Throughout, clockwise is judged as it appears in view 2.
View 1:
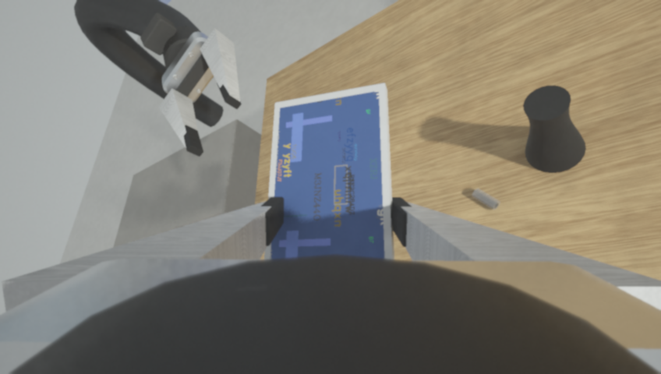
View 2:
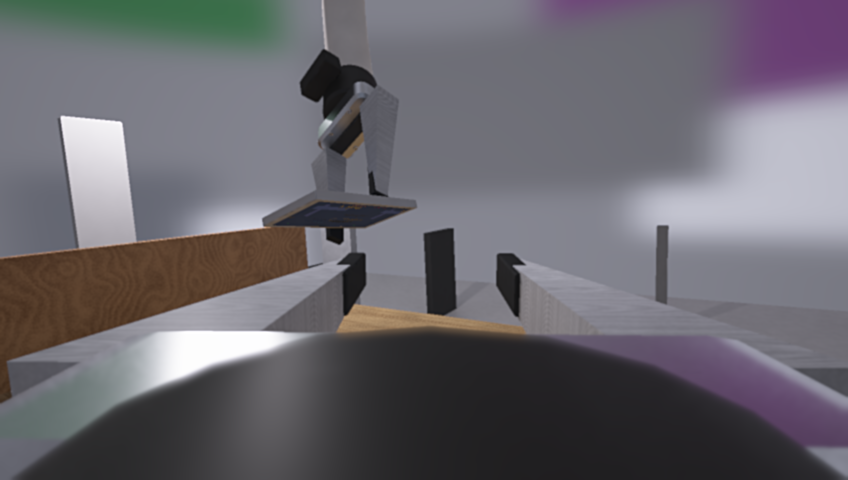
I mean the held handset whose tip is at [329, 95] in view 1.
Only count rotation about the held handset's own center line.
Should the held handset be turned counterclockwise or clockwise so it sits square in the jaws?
Counterclockwise
